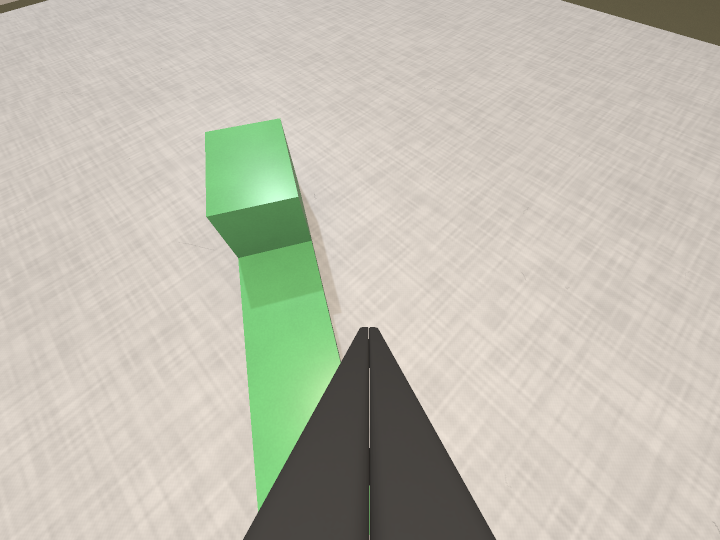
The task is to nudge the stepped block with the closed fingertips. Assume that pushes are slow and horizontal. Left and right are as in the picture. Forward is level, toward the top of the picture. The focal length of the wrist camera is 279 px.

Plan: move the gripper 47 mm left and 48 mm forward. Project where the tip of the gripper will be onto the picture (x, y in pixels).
[269, 234]

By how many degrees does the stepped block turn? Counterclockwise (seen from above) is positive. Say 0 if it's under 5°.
0

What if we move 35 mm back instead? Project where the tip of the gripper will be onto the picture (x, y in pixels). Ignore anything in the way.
[370, 433]
